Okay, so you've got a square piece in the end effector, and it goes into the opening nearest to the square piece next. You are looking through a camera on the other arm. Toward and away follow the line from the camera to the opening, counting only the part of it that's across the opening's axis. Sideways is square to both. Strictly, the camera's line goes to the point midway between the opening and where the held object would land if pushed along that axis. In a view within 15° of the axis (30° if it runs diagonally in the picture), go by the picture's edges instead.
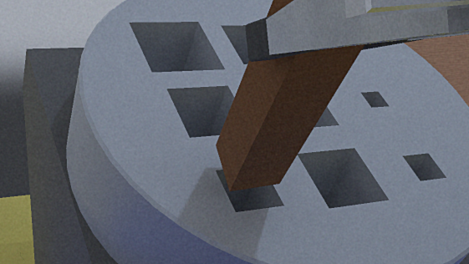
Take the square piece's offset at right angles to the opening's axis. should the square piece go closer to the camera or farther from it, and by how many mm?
closer to the camera, 1.5 mm
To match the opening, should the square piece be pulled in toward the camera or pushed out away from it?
Pulled in
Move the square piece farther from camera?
No
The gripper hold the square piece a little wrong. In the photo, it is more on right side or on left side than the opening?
Left side
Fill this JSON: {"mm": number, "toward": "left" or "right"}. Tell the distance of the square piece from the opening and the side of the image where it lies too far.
{"mm": 4.9, "toward": "left"}
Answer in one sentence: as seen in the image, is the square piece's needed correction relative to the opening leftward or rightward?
Its needed correction is rightward.
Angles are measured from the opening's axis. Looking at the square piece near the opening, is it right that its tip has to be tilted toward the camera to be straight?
Yes
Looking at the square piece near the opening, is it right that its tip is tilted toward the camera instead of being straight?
No
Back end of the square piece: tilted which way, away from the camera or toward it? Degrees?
Toward the camera, 15°
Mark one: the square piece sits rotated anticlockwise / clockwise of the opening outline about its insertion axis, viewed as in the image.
clockwise
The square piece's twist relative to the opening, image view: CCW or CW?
CW
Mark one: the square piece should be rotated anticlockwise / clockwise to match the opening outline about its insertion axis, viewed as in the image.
anticlockwise
